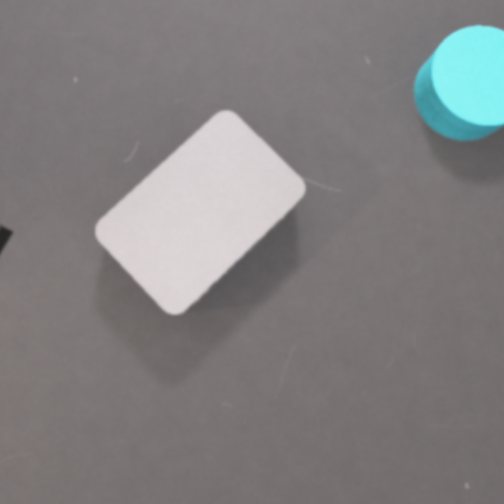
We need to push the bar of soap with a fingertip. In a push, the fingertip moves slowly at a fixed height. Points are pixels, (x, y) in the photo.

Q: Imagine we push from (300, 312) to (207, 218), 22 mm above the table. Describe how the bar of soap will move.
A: It slides along with almost no turn.
